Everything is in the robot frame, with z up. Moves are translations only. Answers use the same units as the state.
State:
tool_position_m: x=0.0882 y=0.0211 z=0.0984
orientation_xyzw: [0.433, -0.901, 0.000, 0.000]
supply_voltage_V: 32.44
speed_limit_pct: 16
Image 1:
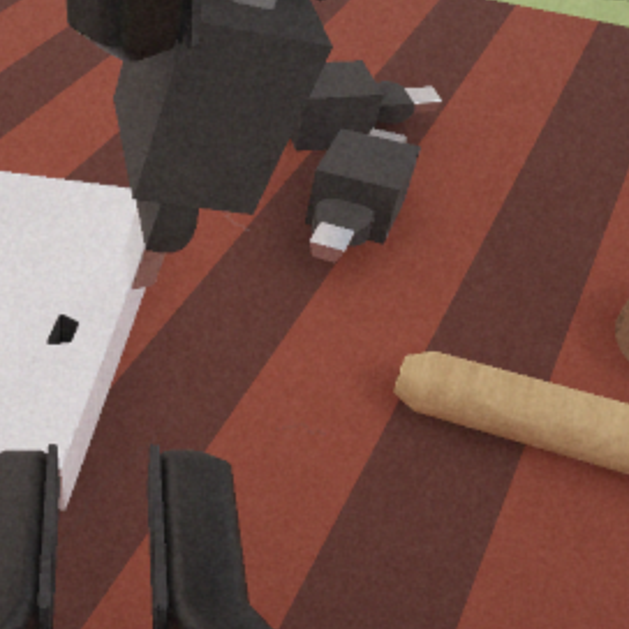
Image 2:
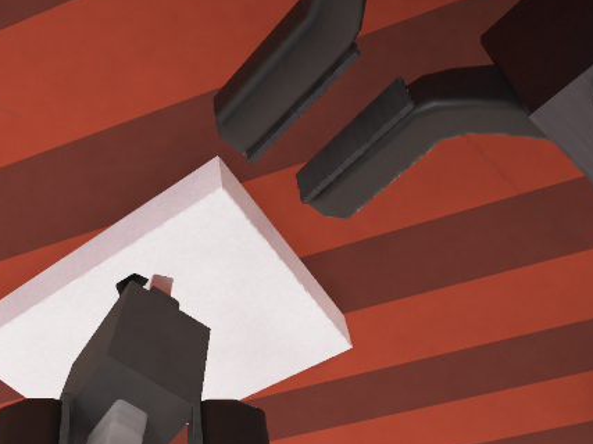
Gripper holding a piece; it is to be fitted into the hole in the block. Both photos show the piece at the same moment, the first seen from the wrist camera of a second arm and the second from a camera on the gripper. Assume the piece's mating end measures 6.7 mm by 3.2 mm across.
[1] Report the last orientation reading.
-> [0.433, -0.901, 0.000, 0.000]
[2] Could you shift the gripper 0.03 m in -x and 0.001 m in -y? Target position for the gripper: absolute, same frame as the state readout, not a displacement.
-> x=0.0582 y=0.0201 z=0.0984
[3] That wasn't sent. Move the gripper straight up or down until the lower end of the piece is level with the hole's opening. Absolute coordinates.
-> x=0.0882 y=0.0211 z=0.0699
